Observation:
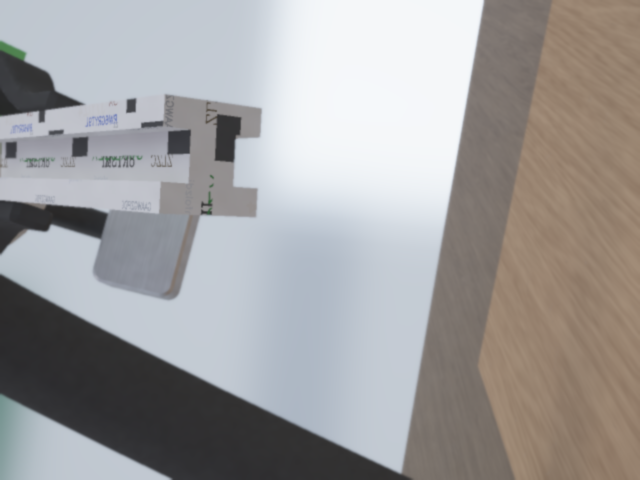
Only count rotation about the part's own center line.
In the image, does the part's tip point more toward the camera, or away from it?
Toward
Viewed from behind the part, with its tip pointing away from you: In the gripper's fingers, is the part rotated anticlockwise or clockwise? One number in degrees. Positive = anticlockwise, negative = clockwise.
-16
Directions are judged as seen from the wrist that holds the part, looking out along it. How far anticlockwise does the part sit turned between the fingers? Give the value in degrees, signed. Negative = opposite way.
-16
